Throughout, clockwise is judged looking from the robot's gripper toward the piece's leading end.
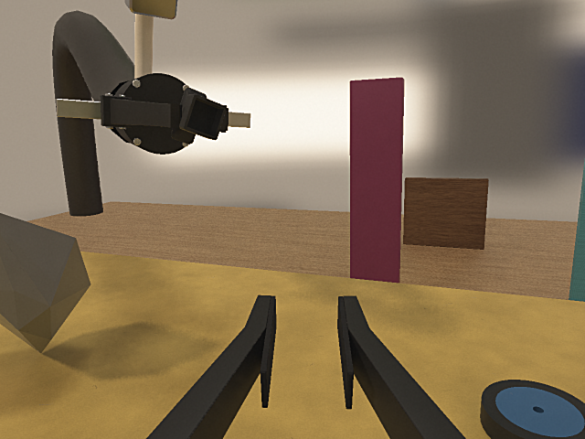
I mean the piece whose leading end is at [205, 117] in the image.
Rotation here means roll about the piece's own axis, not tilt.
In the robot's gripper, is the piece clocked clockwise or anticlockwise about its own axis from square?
anticlockwise
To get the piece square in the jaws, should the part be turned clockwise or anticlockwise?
clockwise
